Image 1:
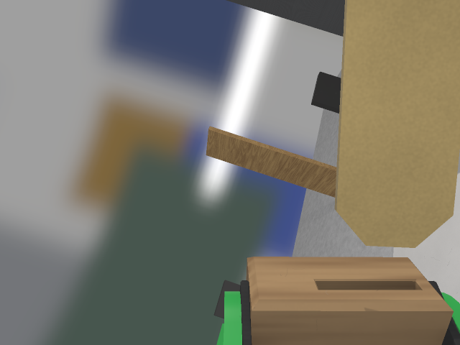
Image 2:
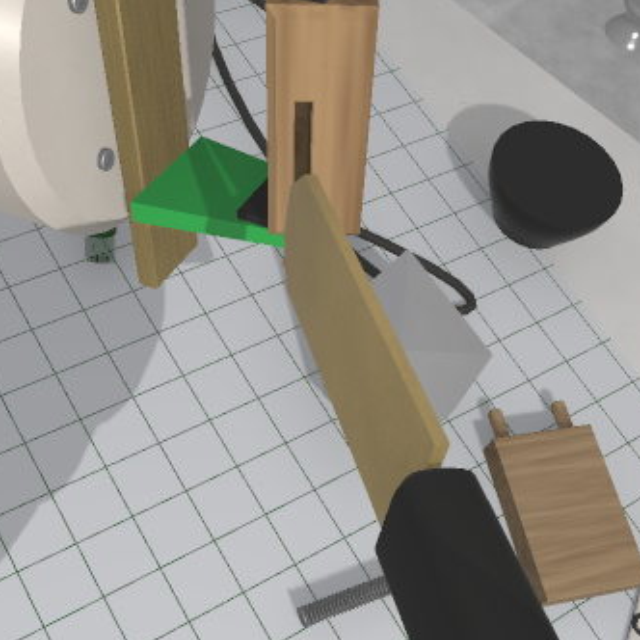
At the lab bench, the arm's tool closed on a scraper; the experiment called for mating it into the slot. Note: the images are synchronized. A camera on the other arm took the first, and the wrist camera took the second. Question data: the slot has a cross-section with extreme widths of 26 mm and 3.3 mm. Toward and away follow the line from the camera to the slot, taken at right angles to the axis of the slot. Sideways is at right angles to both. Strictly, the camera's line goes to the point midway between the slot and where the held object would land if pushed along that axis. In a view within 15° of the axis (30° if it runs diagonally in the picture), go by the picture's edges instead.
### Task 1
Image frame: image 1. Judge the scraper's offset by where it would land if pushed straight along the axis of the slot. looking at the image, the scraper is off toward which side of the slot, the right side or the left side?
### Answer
the right side
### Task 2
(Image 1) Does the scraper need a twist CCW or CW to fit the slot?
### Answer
It needs a 7° twist CCW.
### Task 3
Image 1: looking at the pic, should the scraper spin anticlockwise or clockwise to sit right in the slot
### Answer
anticlockwise
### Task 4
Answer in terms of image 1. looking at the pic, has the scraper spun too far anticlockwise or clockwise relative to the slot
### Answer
clockwise
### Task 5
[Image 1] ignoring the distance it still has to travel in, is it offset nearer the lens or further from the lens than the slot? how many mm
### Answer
nearer the lens, 1.2 mm
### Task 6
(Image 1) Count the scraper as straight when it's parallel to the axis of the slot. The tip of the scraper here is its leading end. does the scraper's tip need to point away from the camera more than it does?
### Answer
yes
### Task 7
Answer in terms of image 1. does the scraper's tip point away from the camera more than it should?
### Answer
no
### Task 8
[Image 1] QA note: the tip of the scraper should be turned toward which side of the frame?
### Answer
Left
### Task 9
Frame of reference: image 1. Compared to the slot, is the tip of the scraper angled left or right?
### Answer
Right.
